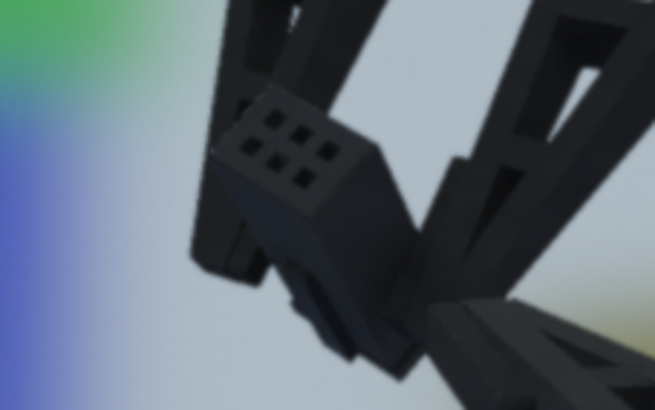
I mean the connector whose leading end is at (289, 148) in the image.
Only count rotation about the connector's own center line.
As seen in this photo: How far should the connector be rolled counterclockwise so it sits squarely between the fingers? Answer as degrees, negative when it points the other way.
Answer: 14.3
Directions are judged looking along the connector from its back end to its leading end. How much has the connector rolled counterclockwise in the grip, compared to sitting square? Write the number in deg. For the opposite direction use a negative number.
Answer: 14.3
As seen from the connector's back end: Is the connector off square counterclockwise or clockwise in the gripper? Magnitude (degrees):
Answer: counterclockwise, 14.3 deg
